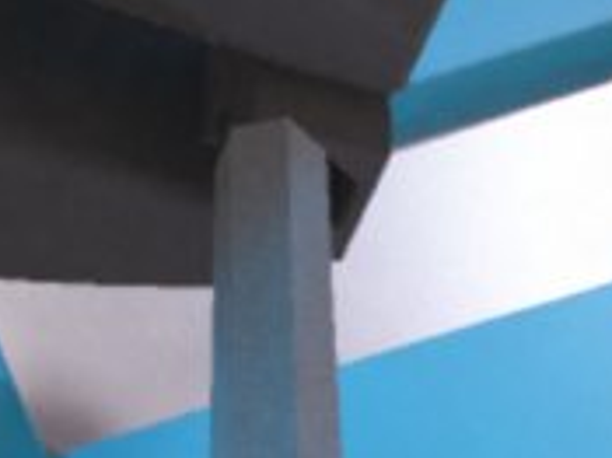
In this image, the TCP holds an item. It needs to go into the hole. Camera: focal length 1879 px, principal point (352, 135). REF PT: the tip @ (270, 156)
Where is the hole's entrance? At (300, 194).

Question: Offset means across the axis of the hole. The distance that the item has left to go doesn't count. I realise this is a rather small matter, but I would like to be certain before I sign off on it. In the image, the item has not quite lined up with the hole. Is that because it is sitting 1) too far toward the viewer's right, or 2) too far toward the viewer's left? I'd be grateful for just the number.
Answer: 2
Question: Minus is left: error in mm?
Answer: -2.8 mm
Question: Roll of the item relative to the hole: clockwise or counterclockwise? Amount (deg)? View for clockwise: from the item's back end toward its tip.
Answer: 0.4° clockwise
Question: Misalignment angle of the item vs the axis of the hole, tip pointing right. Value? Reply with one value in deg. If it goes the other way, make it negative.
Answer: -2.4
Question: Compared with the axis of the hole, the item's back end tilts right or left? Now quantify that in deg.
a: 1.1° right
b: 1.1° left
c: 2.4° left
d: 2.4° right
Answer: d
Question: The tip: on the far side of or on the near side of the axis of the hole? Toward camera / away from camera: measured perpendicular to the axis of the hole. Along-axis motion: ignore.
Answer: near side
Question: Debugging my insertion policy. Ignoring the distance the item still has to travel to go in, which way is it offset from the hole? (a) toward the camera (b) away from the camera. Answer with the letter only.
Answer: a
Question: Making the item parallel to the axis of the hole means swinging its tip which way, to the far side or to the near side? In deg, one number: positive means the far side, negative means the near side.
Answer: -4.1
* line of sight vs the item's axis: 37.7°
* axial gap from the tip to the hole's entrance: 0.0012 m
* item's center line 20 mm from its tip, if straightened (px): (261, 327)
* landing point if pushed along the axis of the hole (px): (270, 147)
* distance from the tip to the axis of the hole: 0.0061 m
